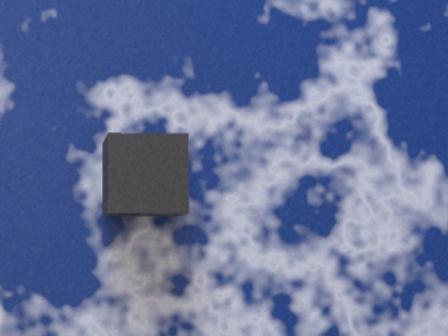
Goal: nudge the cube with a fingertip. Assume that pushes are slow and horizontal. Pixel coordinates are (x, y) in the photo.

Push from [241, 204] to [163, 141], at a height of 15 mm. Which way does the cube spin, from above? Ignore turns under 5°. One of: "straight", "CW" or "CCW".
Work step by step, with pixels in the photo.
In the photo, it goes mostly left.
The center of mass is at [143, 176].
The push's line passes above the center of mass.
Pushing left, above the center of mass, turns it counterclockwise.
Answer: CCW
